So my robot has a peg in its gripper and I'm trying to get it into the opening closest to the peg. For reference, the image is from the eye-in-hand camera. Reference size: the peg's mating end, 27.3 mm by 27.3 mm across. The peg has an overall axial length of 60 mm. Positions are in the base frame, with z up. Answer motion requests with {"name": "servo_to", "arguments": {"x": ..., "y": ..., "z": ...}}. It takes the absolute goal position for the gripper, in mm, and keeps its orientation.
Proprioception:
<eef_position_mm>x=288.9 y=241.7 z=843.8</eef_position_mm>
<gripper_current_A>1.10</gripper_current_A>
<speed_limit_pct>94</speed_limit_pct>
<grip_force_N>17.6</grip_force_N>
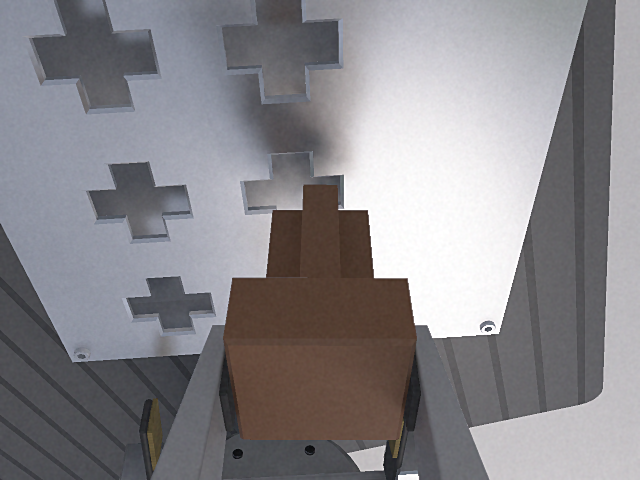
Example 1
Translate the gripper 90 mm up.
{"name": "servo_to", "arguments": {"x": 288.9, "y": 241.7, "z": 933.8}}
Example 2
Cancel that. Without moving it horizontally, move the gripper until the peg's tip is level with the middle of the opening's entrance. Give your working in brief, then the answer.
Now at x=288.9 y=241.7 z=843.8
Move by x=0.0 y=0.0 z=-11.7
x: 288.9 + 0.0 = 288.9
y: 241.7 + 0.0 = 241.7
z: 843.8 - 11.7 = 832.1
Answer: {"name": "servo_to", "arguments": {"x": 288.9, "y": 241.7, "z": 832.1}}
